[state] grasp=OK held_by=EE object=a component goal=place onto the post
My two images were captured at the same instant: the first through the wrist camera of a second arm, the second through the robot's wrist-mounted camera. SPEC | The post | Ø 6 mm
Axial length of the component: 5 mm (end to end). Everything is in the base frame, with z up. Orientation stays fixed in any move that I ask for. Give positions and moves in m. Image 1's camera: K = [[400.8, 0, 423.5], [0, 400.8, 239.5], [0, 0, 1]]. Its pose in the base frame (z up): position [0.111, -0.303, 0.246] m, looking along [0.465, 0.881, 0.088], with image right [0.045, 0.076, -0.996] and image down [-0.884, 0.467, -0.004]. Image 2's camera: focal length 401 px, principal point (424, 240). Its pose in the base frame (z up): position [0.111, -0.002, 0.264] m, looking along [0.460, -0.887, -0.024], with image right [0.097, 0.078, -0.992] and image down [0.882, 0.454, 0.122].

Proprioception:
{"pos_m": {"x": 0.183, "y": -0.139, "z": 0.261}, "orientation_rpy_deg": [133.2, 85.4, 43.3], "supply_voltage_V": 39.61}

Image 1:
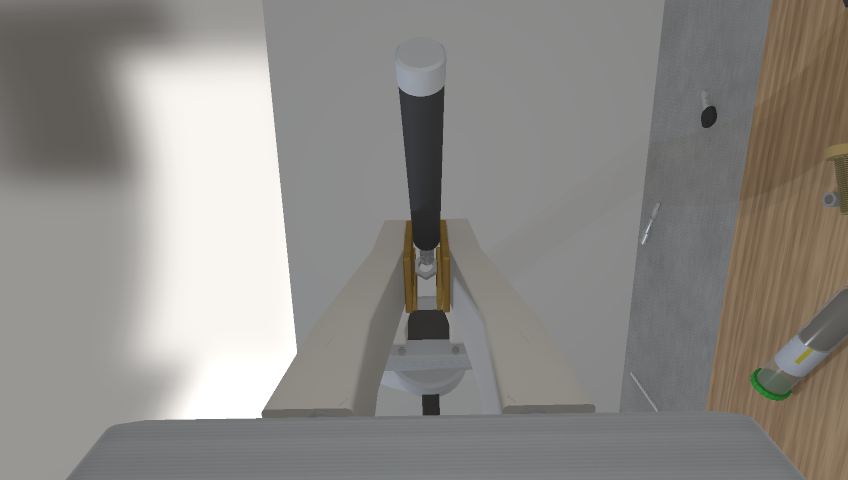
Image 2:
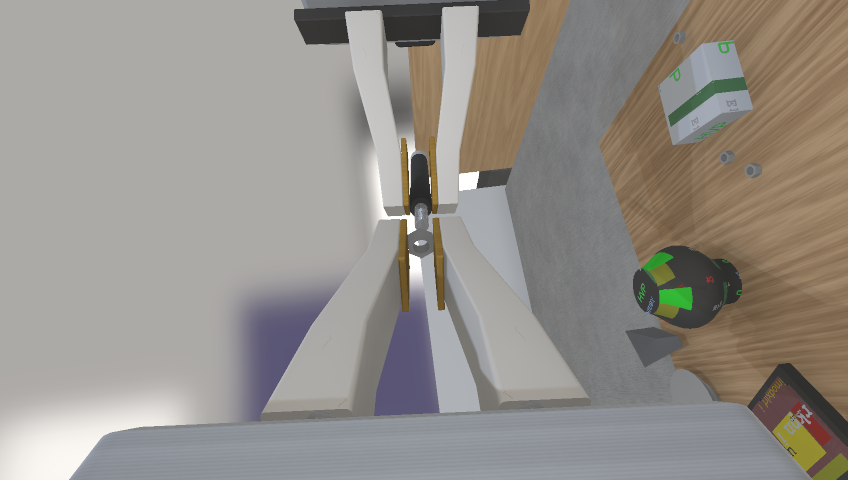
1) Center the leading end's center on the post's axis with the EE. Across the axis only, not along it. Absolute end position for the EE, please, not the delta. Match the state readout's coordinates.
{"x": 0.182, "y": -0.139, "z": 0.260}
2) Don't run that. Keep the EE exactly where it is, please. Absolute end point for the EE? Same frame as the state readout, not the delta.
{"x": 0.183, "y": -0.139, "z": 0.261}
